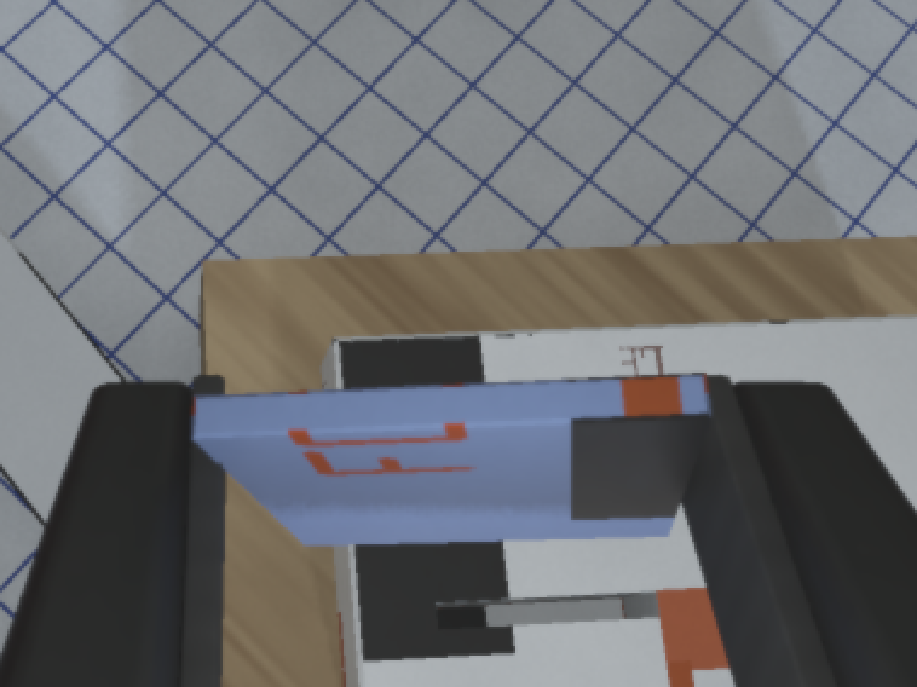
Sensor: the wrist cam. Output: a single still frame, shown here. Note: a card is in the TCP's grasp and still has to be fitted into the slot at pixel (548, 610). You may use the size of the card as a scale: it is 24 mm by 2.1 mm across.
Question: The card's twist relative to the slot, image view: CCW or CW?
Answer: CW
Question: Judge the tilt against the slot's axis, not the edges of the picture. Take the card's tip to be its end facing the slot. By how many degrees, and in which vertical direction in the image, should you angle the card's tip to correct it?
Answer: 3.8° up
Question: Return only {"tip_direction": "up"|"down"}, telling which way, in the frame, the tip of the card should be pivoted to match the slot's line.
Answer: {"tip_direction": "up"}
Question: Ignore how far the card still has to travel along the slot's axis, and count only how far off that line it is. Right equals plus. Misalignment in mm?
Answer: -20 mm
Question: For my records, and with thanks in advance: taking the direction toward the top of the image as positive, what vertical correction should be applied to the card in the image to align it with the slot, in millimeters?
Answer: -2 mm
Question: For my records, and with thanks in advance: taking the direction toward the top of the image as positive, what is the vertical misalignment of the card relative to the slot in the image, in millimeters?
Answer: +2 mm
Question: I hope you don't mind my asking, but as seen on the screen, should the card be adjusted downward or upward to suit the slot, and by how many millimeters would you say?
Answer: Downward, 2 mm
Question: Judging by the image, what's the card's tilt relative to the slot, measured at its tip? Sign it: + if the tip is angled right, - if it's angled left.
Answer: 14.8°
